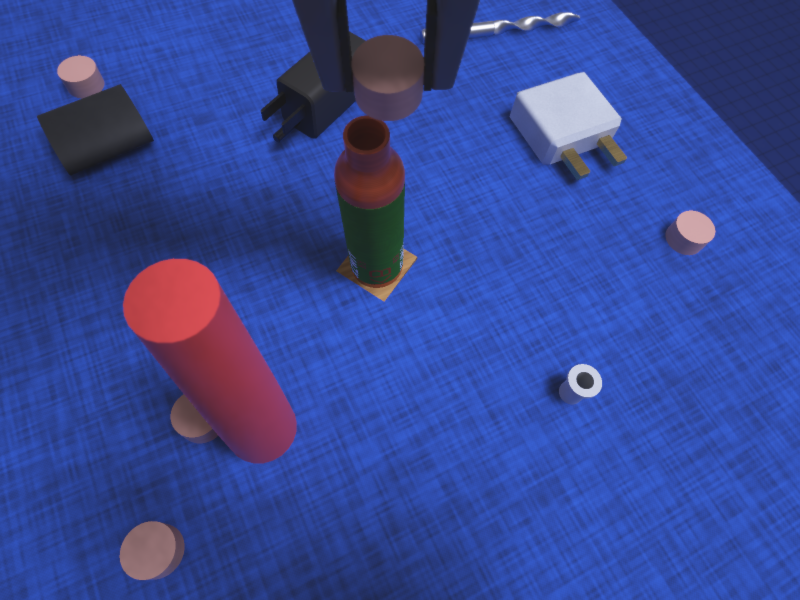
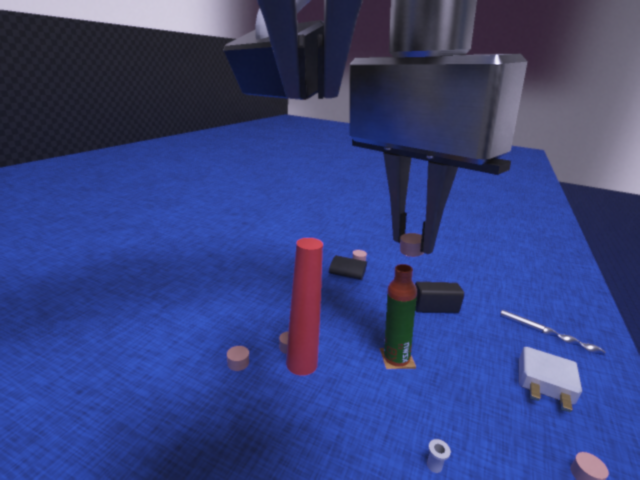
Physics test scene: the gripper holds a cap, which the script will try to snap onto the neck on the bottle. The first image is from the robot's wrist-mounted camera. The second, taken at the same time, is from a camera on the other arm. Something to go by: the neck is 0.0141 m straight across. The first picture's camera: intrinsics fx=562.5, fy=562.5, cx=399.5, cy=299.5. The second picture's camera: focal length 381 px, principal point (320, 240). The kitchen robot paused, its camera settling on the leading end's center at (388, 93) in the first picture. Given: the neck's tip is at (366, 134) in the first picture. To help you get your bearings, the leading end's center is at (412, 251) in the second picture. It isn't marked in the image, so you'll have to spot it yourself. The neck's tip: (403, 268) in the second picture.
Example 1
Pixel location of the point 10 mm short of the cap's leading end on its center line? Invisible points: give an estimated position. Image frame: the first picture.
(388, 66)
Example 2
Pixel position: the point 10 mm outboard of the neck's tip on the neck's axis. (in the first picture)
(364, 111)
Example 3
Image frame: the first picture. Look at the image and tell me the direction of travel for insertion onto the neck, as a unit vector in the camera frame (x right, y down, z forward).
[0.00, 0.36, 0.93]
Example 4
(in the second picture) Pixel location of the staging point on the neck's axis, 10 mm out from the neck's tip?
(404, 257)
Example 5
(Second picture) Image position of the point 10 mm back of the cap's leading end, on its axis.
(412, 239)
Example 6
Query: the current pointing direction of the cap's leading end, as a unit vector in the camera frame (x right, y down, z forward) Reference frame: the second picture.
[0.05, 0.89, 0.45]
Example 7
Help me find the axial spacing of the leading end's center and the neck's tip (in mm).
18.1
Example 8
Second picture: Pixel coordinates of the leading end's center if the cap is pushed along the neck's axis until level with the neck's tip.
(410, 271)
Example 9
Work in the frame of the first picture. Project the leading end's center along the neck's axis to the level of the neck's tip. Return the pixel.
(389, 136)
